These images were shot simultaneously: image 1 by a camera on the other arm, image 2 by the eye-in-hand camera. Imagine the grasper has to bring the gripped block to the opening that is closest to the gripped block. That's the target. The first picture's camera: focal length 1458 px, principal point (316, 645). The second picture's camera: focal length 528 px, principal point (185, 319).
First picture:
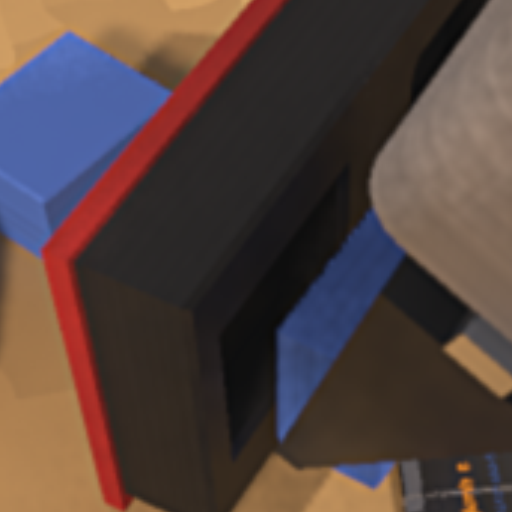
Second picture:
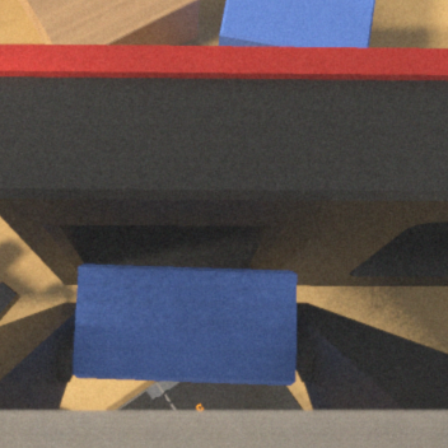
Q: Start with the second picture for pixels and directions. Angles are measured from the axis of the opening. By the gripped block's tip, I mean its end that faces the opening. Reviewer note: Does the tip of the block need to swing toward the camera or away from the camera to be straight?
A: The tip needs to swing 3° away from the camera.
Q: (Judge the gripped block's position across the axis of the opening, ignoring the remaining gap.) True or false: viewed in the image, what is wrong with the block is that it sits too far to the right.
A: True
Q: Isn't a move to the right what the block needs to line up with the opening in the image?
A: No
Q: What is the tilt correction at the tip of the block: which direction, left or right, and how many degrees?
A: Left, 2°
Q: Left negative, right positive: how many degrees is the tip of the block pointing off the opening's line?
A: 2°
